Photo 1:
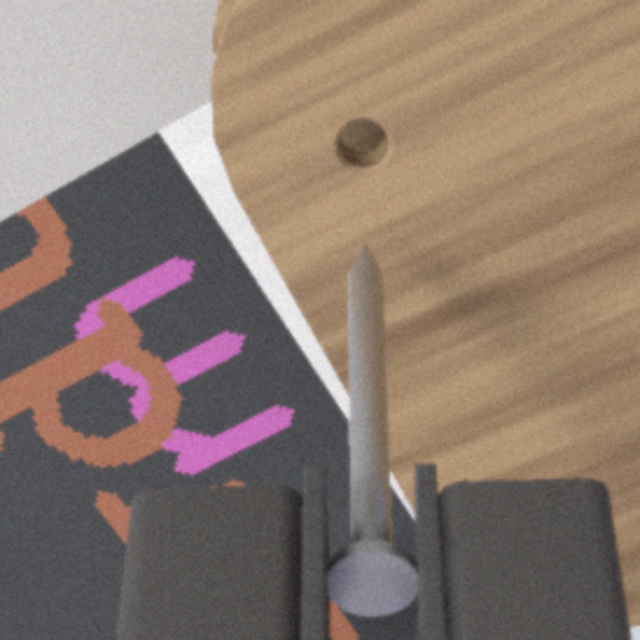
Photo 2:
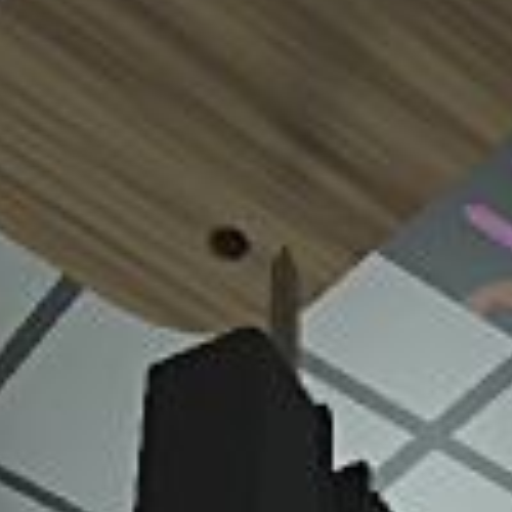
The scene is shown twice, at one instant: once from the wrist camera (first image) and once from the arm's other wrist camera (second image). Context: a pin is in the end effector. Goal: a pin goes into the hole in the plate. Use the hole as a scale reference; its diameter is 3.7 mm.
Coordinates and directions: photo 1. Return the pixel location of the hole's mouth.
[363, 145]
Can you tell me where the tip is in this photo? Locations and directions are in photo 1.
[364, 246]
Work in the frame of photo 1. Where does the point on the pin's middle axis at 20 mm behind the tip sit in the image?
[368, 423]
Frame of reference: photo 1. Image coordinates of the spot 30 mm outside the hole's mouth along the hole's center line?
[370, 331]
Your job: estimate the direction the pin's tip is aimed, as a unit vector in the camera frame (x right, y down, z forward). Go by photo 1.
[-0.03, -0.74, 0.67]
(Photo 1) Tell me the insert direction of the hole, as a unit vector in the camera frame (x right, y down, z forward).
[-0.03, -0.59, 0.80]
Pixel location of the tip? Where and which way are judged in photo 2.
[284, 246]
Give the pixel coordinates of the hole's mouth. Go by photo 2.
[227, 244]
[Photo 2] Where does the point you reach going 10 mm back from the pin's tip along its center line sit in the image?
[284, 314]
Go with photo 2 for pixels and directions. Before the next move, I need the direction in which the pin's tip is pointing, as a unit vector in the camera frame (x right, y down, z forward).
[-0.01, -0.67, 0.75]
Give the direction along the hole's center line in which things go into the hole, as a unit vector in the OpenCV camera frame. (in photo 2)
[0.17, -0.72, 0.67]
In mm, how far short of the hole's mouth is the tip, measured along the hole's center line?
2.7 mm
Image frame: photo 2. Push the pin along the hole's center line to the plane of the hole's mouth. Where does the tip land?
[289, 226]
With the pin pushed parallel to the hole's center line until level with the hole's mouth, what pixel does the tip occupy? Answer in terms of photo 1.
[364, 231]
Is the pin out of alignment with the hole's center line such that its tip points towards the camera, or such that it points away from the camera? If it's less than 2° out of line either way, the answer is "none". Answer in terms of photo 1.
Towards
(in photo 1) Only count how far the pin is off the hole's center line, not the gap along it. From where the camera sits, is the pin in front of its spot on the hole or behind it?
behind
